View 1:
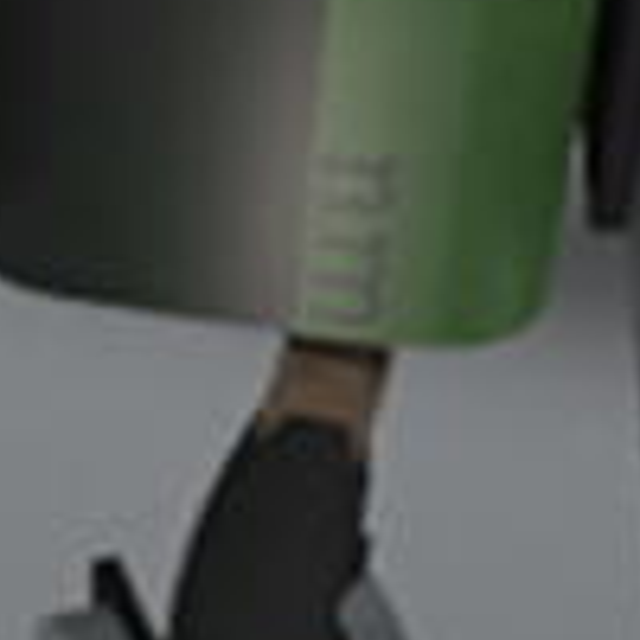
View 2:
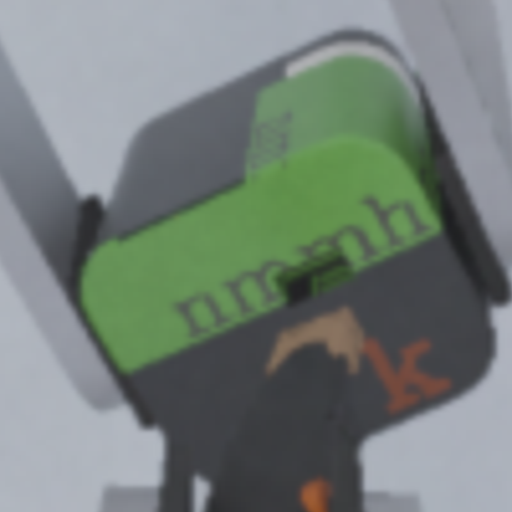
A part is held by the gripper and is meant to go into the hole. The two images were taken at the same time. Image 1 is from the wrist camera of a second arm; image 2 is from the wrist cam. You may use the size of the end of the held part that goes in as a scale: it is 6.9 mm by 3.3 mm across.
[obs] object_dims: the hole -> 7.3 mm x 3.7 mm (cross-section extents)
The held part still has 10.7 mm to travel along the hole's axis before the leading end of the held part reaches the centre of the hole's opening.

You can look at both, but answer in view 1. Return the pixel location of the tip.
[340, 345]
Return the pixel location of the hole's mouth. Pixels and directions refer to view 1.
[339, 223]
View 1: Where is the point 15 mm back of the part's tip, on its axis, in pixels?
[288, 504]
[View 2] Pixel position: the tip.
[323, 333]
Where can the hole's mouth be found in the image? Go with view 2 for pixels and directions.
[313, 276]
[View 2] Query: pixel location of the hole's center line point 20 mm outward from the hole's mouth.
[305, 373]
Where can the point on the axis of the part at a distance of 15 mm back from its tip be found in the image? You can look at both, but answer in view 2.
[294, 423]
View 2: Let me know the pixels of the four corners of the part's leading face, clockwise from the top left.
[281, 331], [348, 306], [365, 335], [298, 360]
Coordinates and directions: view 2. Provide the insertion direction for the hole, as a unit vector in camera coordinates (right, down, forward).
[0.06, -0.23, 0.97]
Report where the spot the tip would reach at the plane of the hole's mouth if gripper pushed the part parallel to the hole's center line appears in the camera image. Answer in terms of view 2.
[326, 283]
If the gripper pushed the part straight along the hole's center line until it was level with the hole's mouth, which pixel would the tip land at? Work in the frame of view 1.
[354, 214]
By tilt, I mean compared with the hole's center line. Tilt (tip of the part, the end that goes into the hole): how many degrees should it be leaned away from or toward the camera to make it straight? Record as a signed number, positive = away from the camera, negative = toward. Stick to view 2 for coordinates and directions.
5°
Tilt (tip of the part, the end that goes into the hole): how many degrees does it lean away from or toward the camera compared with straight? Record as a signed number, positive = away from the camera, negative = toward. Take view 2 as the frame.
-5°
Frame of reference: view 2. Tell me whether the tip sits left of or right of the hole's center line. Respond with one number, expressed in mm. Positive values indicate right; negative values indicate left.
1.3
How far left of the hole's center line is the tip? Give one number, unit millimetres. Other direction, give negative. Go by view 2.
-1.3
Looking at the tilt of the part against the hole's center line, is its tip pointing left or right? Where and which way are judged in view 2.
right
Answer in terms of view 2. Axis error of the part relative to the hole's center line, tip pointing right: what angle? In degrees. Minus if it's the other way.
7
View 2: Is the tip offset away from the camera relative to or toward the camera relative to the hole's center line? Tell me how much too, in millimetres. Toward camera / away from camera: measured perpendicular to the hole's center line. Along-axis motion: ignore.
away, 0.6 mm
